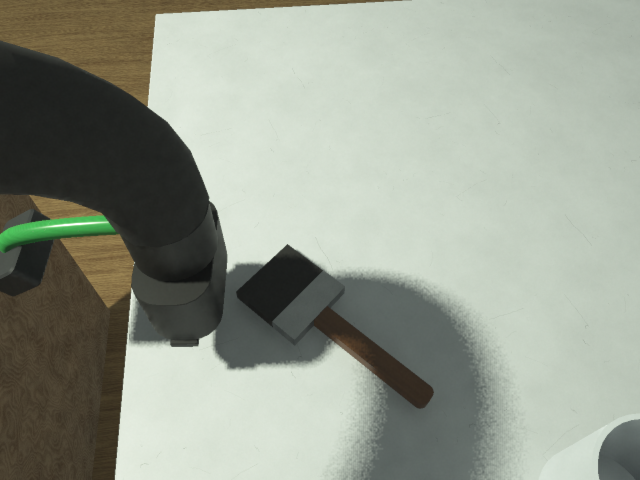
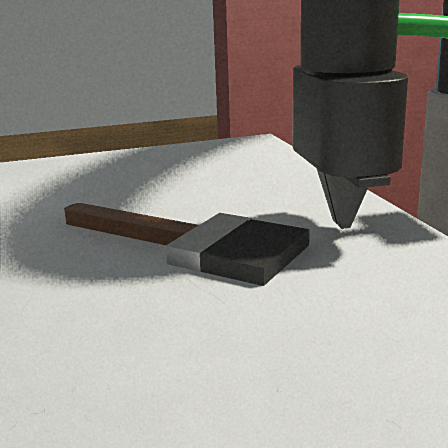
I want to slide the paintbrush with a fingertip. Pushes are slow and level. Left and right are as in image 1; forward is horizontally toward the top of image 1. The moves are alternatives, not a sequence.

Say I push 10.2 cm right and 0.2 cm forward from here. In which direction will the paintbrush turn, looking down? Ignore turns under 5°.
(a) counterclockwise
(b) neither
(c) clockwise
c

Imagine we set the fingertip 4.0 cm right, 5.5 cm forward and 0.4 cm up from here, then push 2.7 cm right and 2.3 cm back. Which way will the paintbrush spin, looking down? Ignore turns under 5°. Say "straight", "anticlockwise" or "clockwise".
straight

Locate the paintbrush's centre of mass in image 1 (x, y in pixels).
(317, 313)

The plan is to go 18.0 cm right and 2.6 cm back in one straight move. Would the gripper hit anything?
Yes

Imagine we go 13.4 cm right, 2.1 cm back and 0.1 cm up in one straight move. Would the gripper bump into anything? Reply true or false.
true

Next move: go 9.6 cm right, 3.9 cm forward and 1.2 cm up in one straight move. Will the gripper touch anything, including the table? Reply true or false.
true

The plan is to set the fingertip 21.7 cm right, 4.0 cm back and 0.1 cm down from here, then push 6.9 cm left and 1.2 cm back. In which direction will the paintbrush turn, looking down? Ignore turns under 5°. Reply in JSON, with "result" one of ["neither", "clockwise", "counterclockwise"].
{"result": "clockwise"}

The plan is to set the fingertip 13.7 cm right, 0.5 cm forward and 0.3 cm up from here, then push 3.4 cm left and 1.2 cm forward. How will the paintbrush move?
It slides, and turns counterclockwise by about 10° (seen from above).

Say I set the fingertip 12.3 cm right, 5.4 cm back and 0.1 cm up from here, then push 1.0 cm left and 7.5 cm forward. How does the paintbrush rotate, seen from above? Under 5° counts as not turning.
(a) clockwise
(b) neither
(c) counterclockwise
c
